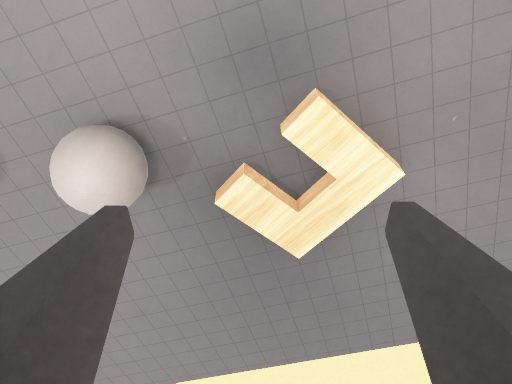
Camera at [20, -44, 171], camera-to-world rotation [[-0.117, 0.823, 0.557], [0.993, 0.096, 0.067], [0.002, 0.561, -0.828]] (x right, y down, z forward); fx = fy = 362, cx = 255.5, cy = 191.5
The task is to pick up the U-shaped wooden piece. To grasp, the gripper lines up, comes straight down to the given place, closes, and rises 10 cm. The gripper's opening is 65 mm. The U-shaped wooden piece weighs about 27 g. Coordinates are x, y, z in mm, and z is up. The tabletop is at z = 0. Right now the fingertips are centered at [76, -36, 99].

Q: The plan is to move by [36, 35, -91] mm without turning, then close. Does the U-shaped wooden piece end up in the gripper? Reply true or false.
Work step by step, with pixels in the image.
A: Open fingertips: [254, 172] and [378, 170]
Their height above the table: 8 mm
Way in: a finger hits the U-shaped wooden piece at [389, 166].
Answer: false

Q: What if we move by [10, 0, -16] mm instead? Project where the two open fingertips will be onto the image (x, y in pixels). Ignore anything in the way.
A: [148, 211] and [361, 208]

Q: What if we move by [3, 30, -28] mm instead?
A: [250, 180] and [448, 177]

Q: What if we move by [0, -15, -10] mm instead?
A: [87, 191] and [324, 187]

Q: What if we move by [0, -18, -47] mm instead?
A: [117, 133] and [299, 130]
